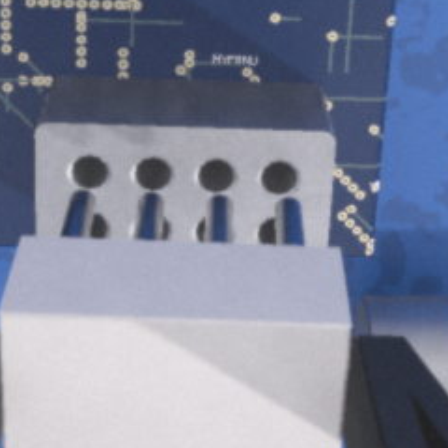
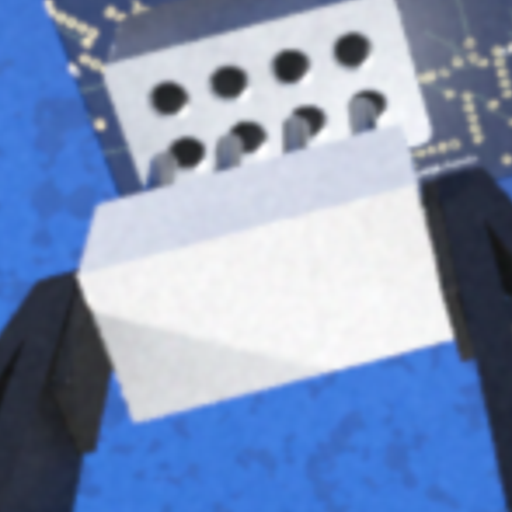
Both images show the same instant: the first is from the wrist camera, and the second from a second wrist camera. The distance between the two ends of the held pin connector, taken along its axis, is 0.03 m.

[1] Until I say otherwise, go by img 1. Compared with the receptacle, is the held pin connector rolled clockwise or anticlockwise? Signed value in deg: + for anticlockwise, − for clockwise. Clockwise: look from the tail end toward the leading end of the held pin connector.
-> 0

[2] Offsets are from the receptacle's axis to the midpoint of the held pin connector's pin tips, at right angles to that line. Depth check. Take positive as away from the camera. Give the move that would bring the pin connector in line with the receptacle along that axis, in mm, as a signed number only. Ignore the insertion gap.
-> +2.2

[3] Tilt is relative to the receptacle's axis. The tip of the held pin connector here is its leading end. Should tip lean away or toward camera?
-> away

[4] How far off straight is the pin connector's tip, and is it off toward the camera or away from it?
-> 2°, toward the camera

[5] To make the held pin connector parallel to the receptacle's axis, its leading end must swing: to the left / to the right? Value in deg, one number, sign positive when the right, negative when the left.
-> -1

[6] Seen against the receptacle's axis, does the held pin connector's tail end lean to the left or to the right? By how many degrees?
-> left, 1°

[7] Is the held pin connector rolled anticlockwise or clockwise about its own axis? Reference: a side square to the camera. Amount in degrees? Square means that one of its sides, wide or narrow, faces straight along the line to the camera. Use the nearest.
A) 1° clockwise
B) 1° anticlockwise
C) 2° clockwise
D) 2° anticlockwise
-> D

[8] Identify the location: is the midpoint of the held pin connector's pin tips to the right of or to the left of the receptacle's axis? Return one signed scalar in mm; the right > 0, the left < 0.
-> +0.2
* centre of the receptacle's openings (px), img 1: (183, 205)
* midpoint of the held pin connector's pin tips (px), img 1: (184, 234)
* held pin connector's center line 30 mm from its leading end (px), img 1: (172, 394)
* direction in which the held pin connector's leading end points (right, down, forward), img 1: [0.01, -0.38, 0.92]
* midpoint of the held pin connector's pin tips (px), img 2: (271, 166)
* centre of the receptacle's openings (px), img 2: (269, 104)
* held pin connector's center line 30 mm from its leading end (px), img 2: (271, 307)
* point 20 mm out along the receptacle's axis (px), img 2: (267, 183)
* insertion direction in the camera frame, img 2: [-0.02, -0.33, 0.94]
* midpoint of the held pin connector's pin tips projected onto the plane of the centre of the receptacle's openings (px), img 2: (272, 120)
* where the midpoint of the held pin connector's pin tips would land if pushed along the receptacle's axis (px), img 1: (186, 189)

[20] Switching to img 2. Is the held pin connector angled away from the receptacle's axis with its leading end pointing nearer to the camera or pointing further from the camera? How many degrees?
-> further, 2°

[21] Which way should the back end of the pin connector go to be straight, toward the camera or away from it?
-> Away from the camera, by 2°.

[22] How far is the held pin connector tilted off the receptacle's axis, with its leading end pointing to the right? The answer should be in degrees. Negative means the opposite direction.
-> -1

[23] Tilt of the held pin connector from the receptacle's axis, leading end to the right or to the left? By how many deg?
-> left, 1°
